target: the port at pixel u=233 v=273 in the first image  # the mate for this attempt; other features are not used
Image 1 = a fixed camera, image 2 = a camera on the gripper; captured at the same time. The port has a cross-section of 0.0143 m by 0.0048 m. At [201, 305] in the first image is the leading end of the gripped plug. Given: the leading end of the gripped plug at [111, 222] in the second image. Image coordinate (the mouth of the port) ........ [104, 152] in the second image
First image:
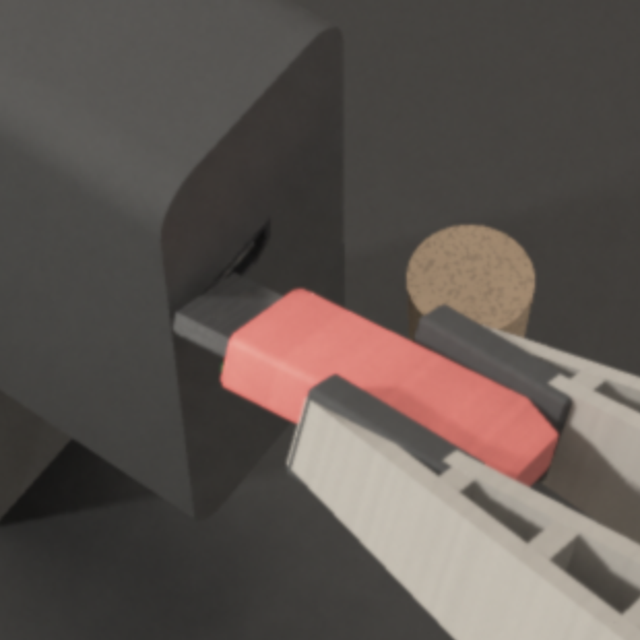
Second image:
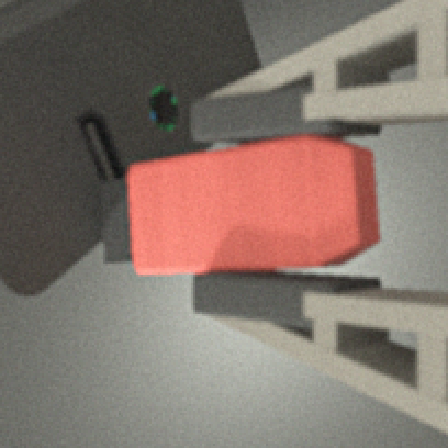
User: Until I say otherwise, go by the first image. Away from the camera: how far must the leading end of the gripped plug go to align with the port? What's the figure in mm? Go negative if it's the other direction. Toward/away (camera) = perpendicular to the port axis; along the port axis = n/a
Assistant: 11.5

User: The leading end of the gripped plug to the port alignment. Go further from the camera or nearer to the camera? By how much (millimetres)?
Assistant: further, 11.5 mm

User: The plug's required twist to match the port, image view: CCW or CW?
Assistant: CCW

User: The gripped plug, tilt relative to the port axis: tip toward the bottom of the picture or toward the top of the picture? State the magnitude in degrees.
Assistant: down, 5°

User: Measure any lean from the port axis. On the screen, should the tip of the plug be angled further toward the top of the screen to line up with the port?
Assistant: Yes

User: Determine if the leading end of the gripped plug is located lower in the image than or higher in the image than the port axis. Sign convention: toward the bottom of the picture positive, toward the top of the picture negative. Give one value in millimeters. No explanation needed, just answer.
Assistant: 5.9

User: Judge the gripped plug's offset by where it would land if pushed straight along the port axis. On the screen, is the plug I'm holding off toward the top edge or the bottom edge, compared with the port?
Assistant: bottom

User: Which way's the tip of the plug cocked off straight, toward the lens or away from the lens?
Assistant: Away

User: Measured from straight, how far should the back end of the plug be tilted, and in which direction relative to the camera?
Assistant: 2°, away from the camera
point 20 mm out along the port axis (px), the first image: [354, 347]
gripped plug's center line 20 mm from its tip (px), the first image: [332, 370]
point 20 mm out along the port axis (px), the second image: [193, 140]
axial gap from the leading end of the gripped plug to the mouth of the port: 3.0 mm
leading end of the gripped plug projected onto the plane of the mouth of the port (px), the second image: [98, 223]
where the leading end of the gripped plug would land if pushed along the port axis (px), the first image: [183, 294]

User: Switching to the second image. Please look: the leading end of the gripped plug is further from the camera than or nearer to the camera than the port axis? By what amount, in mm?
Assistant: nearer, 3.2 mm

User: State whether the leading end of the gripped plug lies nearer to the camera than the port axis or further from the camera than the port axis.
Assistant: nearer
